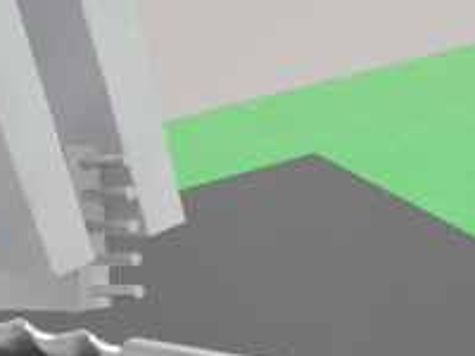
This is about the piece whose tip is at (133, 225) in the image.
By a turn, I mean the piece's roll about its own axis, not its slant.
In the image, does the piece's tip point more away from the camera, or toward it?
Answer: Toward
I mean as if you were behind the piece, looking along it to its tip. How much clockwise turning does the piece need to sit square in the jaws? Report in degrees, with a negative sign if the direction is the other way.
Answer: 16
